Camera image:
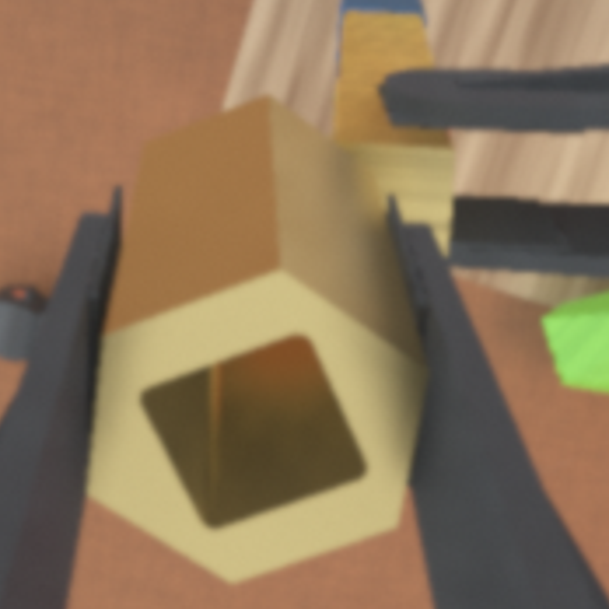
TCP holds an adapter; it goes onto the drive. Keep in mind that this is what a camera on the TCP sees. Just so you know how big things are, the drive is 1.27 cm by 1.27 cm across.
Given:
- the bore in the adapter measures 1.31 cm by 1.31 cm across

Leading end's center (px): [250, 215]
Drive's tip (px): [388, 204]
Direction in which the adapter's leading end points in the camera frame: [-0.01, -0.33, 0.94]
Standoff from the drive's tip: 3 mm
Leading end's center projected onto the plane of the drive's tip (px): [253, 203]
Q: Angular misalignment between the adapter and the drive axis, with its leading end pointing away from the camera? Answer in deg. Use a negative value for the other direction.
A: -3.8
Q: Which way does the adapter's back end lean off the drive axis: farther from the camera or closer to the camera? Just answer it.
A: Farther
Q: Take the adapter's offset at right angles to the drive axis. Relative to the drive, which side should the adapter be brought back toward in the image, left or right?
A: Right
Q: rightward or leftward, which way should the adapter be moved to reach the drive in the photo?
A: rightward
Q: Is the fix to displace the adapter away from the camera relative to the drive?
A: No
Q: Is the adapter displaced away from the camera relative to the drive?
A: Yes
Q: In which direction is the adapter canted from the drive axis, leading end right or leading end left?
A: Left
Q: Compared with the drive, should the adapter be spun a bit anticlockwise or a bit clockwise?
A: clockwise
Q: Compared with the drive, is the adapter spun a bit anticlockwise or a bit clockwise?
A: anticlockwise
